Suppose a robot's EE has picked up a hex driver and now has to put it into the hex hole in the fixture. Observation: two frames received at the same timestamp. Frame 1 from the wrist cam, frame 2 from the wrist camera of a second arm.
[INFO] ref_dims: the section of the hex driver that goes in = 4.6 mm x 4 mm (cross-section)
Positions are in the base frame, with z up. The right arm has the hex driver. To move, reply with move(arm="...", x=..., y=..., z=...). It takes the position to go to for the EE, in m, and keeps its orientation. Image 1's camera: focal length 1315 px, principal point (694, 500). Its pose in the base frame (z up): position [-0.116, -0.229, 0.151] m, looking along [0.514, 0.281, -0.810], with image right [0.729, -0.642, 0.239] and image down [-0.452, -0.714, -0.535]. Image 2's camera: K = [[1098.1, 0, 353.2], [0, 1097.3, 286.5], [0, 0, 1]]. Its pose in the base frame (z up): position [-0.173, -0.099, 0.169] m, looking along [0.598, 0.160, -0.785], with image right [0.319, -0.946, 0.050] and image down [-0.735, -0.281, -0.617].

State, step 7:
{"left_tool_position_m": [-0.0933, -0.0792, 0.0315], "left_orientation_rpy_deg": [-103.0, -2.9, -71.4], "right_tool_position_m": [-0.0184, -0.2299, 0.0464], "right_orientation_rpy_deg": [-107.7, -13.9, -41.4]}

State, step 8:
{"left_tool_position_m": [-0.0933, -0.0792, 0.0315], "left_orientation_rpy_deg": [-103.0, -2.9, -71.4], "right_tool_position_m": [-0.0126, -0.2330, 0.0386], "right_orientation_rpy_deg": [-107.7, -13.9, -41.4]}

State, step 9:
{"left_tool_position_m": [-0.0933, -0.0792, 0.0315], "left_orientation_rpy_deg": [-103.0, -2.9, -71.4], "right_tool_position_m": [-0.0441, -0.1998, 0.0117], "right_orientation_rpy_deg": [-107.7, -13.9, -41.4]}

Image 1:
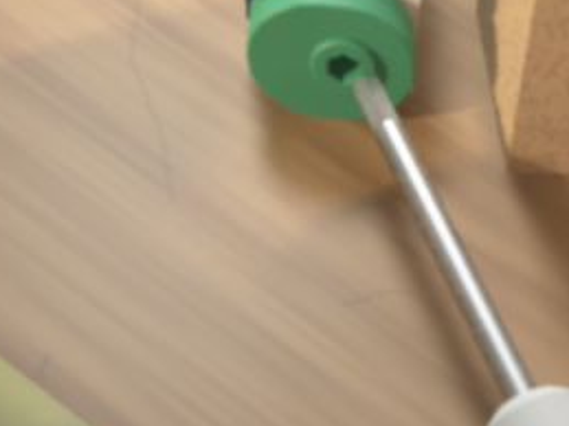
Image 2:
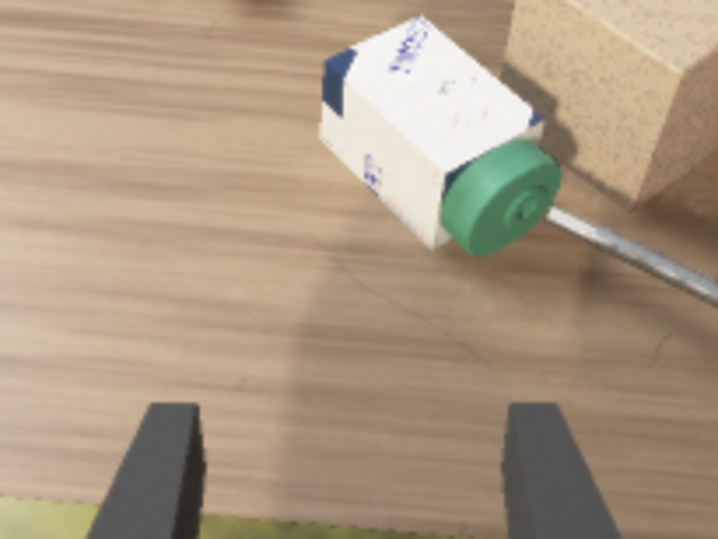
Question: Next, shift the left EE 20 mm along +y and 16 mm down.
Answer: move(arm="left", x=-0.0933, y=-0.0592, z=0.0155)
